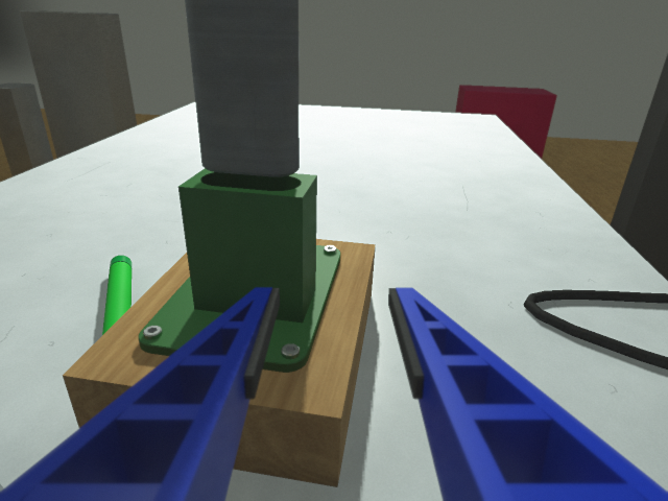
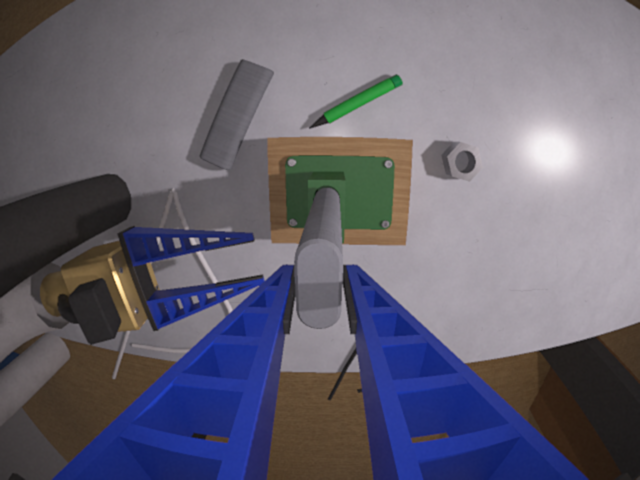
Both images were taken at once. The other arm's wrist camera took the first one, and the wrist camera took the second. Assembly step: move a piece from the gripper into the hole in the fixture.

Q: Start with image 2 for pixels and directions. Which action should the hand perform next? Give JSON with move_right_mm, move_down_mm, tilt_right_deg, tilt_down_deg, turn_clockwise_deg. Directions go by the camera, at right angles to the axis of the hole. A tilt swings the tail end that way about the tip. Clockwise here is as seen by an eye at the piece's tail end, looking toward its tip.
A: {"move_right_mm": -0.5, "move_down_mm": 0.0, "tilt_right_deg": 0, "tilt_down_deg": 0, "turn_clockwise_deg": 0}
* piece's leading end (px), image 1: (250, 169)
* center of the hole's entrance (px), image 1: (251, 180)
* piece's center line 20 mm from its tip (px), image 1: (247, 108)
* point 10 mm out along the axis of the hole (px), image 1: (249, 151)
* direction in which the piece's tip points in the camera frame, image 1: [-0.03, 0.89, 0.45]
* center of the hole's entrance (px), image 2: (326, 212)
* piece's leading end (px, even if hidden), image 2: (326, 213)
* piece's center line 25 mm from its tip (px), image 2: (325, 225)
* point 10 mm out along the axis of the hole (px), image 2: (325, 216)
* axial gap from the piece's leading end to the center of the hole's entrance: 4.0 mm
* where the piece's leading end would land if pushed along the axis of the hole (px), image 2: (327, 212)
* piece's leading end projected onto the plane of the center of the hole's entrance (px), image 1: (251, 180)
